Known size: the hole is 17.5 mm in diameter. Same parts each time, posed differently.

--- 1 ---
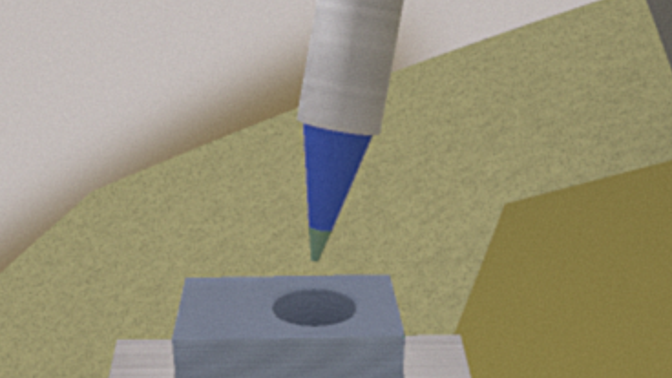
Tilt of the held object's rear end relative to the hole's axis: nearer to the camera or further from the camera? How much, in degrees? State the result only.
Further, 8.6°

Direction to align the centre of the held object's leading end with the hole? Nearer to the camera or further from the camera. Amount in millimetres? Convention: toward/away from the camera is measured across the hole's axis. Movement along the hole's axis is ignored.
Nearer, 6 mm
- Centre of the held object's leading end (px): (314, 260)
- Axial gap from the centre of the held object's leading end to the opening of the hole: 7 mm

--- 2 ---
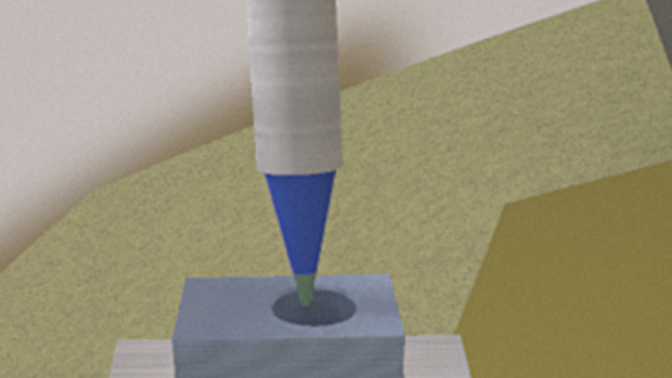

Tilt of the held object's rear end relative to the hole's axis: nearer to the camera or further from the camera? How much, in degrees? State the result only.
Further, 8.5°

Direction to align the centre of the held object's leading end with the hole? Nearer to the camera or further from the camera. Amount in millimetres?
Further, 1 mm
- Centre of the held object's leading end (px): (306, 304)
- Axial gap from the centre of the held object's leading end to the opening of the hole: 0 mm

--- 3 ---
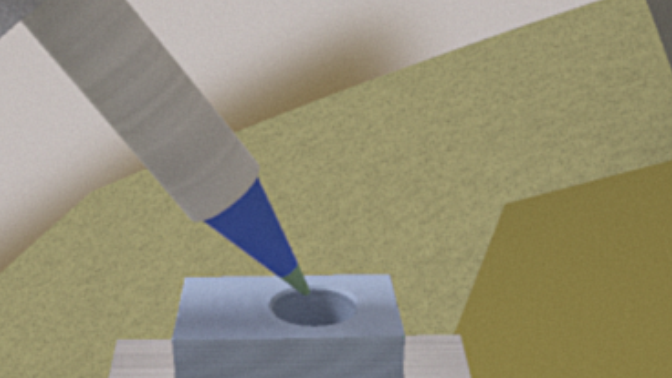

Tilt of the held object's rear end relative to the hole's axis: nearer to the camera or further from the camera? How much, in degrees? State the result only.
Nearer, 7.6°

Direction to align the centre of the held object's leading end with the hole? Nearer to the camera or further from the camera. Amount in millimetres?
Nearer, 2 mm
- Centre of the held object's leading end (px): (307, 292)
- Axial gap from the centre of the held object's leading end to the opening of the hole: 2 mm

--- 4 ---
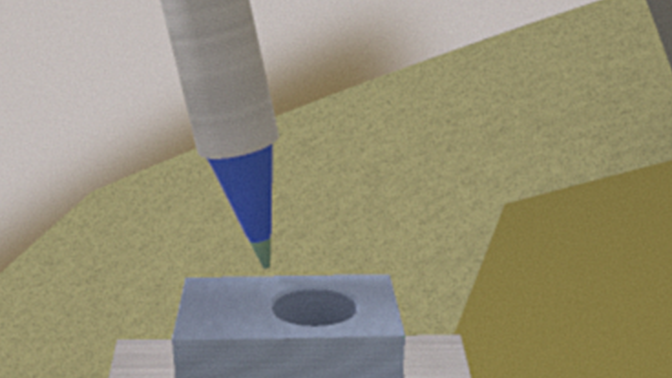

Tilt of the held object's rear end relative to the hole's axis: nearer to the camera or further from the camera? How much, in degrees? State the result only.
Nearer, 0.6°

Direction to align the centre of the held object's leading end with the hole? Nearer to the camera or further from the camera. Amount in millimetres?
Nearer, 12 mm
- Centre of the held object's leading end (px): (266, 267)
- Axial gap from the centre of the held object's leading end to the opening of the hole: 3 mm

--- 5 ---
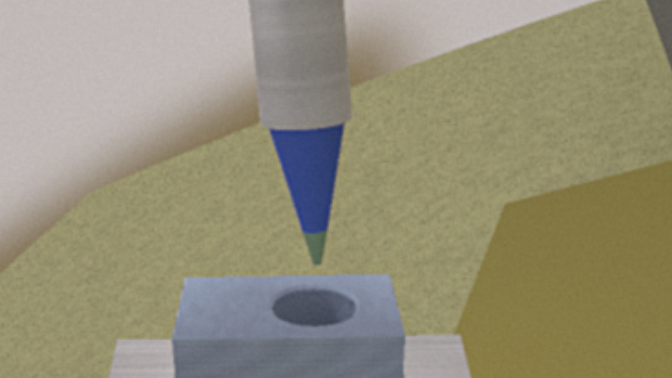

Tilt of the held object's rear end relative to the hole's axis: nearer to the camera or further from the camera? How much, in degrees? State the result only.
Further, 3.6°

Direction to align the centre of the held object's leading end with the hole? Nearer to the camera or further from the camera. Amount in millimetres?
Further, 5 mm
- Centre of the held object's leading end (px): (317, 263)
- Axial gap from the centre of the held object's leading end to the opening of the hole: 12 mm

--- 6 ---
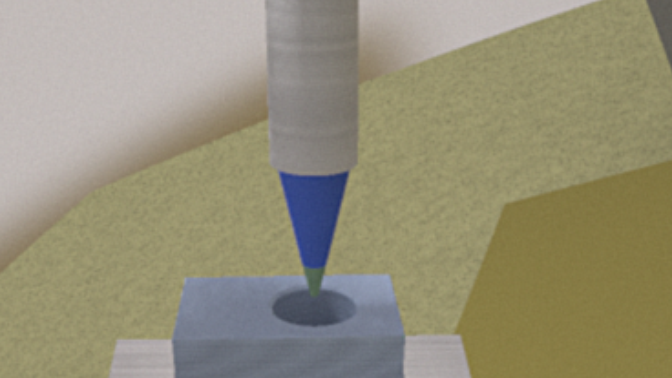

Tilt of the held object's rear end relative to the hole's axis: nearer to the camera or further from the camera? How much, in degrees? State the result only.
0.0°

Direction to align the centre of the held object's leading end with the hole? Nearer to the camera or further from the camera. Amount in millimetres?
0 mm
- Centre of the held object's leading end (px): (314, 294)
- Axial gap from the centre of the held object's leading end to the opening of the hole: 2 mm

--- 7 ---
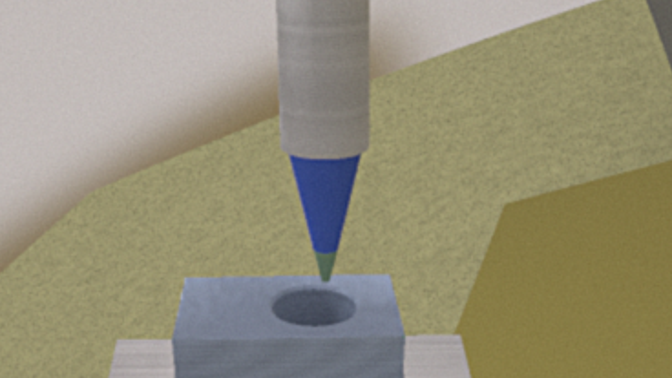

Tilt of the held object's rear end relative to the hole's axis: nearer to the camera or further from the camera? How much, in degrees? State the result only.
Nearer, 0.1°

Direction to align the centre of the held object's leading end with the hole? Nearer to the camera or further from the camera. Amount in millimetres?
0 mm
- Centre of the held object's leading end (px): (325, 280)
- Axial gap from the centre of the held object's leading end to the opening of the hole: 5 mm

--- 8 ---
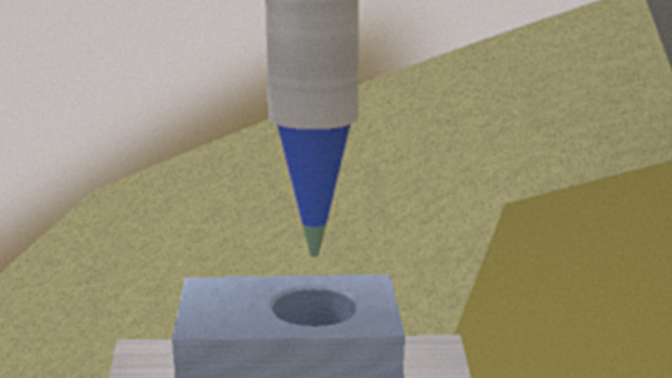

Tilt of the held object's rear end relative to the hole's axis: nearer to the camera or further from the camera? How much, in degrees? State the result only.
0.0°

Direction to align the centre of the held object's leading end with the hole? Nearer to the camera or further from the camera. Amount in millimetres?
0 mm
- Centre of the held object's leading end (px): (314, 255)
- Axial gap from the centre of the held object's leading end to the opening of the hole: 11 mm
